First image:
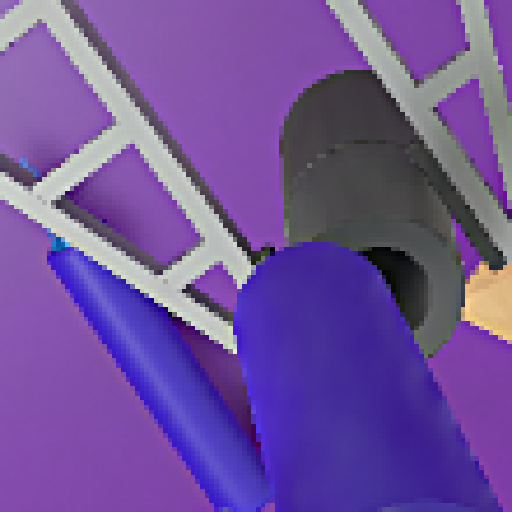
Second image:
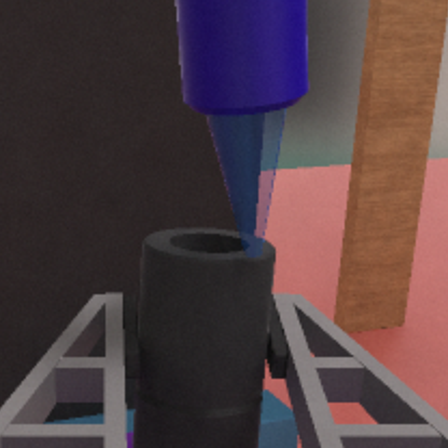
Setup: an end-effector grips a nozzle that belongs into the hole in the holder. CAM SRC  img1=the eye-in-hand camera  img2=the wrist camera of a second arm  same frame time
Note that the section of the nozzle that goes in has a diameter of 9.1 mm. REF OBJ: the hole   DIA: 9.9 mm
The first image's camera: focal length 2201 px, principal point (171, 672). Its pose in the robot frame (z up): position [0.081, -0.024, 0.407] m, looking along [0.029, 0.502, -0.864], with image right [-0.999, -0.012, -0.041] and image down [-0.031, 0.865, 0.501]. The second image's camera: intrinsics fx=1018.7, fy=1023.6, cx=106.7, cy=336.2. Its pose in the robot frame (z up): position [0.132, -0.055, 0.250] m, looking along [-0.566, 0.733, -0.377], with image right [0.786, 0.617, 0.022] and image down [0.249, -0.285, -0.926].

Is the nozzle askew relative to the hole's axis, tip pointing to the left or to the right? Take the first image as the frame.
left
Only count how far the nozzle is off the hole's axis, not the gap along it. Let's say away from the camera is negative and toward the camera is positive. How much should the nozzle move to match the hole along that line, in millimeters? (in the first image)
-4.0 mm
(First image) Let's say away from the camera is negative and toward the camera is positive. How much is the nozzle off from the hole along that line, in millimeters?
+4.0 mm
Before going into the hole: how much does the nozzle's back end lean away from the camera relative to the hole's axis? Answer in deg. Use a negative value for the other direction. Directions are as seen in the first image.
-8.3
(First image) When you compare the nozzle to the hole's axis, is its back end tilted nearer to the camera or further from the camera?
nearer
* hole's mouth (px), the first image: (377, 297)
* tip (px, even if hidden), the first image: (293, 268)
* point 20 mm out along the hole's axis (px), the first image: (391, 392)
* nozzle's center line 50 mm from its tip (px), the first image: (357, 439)
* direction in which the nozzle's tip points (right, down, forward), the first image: [-0.04, -0.41, 0.91]
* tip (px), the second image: (253, 254)
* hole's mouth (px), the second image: (209, 242)
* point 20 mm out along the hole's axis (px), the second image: (221, 73)
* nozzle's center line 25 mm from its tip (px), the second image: (242, 31)
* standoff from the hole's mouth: 0.5 mm
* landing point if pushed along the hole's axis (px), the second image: (252, 259)
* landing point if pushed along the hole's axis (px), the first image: (293, 266)
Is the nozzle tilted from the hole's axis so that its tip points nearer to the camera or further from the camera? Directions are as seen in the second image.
further
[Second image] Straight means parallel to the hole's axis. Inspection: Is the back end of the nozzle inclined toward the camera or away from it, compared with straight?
The back end is inclined 6.0° toward the camera.
